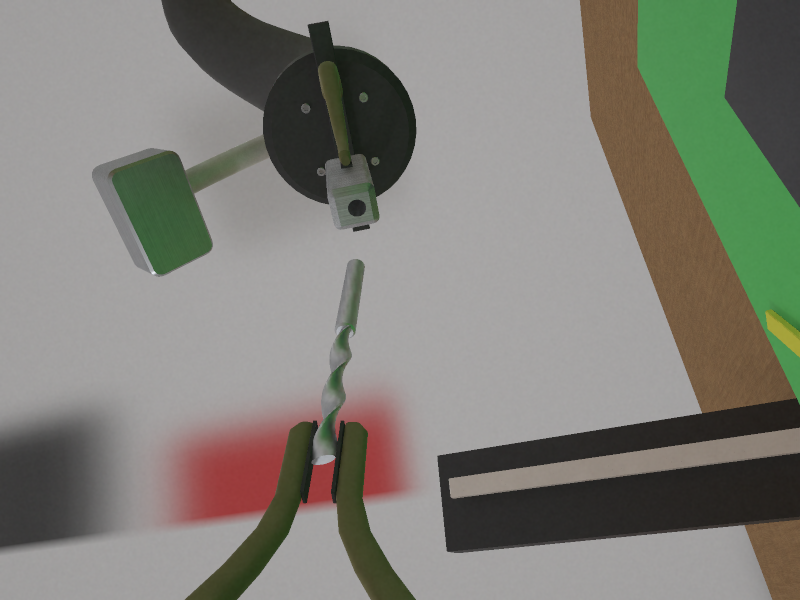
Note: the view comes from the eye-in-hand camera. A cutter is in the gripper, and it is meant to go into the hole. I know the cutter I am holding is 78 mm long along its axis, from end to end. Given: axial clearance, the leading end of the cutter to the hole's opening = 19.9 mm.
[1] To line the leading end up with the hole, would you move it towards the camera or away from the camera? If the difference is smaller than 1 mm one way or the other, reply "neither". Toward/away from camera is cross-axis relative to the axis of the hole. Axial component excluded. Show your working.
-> Leading end at (356, 265), hole at (357, 208)
Gap along the axis ≈ 19.9 mm
Pushed straight in, it lands at (352, 239)
Its miss has a component of 29.8 px away from the camera
Scale that way ≈ 2.49 px/mm
Offset = 29.8 / 2.49 = 12.0 mm
Final answer: towards
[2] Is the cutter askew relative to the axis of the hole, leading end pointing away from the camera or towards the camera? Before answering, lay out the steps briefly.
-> Leading end at (356, 265)
50 mm back along its center line: (338, 368)
If it were straight, that would be at (370, 360)
The difference has a component of 4.4 px away from the camera
At about 2.9 px/mm, that's 4.4 / 2.9 = 1.5 mm
Its rear end leans asin(1.5 / 50) = 2° that way, so its leading end points towards the camera
Final answer: towards
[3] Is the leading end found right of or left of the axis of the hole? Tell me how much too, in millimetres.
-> left, 3.8 mm
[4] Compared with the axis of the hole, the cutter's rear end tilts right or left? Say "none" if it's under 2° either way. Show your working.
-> Leading end at (356, 265)
50 mm back along its center line: (338, 368)
If it were straight, that would be at (370, 360)
The difference has a component of 33.3 px left
At about 3.84 px/mm, that's 33.3 / 3.84 = 8.7 mm
Its rear end leans asin(8.7 / 50) = 10° that way, so its leading end points right
Final answer: left
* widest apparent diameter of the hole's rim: 18 px
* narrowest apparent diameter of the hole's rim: 17 px
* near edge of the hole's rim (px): (355, 199)
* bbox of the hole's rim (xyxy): [347, 199, 366, 216]
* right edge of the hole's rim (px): (366, 206)
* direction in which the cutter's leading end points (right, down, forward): [0.02, -0.60, 0.80]
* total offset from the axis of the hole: 12.6 mm
